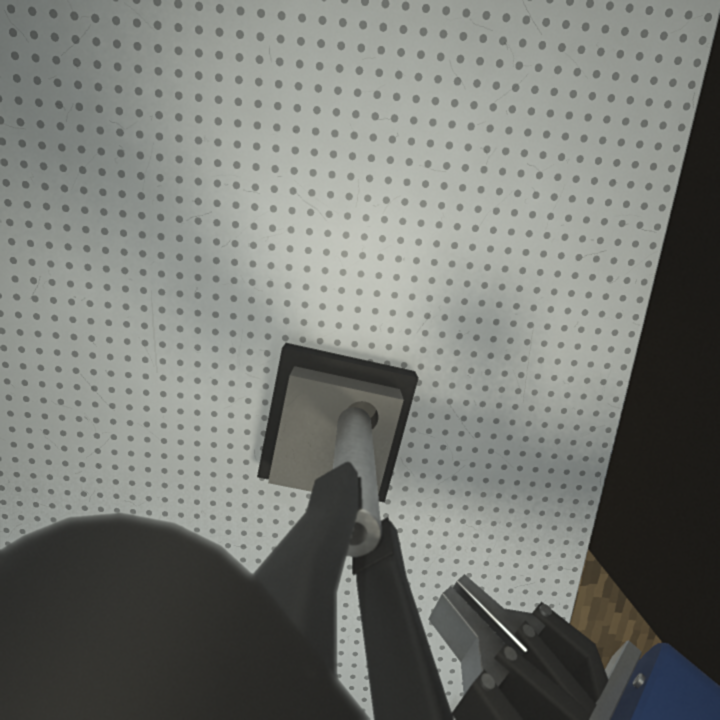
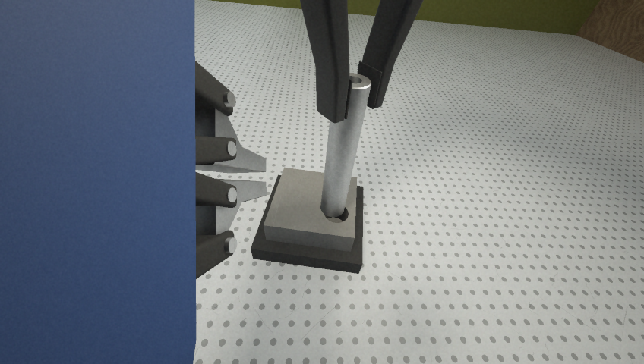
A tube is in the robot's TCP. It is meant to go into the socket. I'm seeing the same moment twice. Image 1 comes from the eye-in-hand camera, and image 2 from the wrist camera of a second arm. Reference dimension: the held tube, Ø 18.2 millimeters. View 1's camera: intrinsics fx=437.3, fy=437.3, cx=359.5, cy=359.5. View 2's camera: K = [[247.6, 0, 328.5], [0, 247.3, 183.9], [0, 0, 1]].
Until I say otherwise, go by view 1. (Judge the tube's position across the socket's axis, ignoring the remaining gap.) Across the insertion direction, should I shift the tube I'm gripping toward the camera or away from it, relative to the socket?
I should shift it toward the camera.
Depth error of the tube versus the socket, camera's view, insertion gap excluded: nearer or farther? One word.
farther
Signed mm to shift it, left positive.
-4.0 mm
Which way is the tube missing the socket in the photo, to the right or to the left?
It's missing it to the left.
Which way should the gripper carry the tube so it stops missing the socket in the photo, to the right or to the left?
It should carry it to the right.
